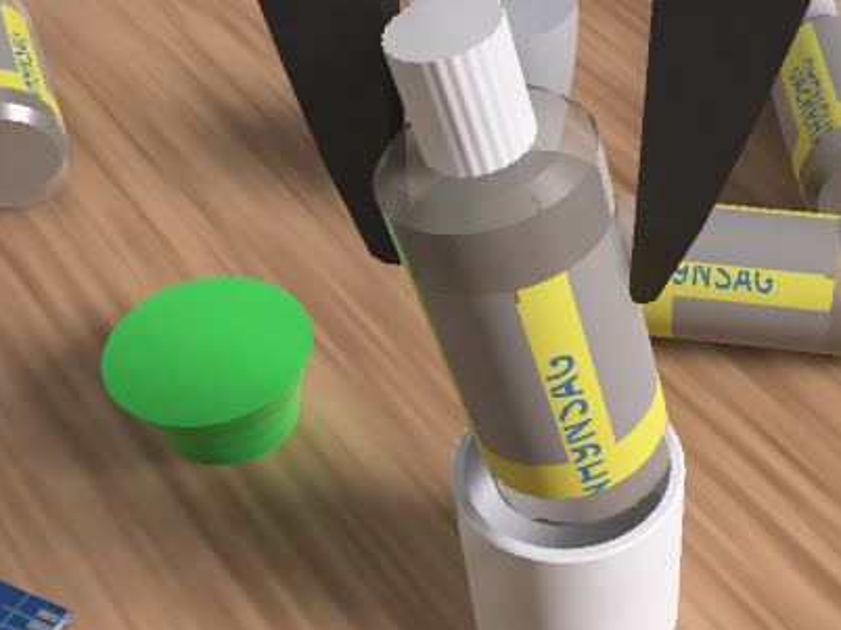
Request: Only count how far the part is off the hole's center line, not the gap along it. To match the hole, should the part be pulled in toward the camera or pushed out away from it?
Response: Pushed out
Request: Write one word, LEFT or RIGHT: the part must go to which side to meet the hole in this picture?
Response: LEFT
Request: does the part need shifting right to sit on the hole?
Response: no
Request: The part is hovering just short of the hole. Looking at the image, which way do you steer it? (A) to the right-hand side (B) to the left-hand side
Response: B
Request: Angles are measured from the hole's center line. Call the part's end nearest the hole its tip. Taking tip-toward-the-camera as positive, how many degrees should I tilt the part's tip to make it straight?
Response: -2.9 degrees
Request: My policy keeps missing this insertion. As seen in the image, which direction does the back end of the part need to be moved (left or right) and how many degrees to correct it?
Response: Right, 10.4 degrees
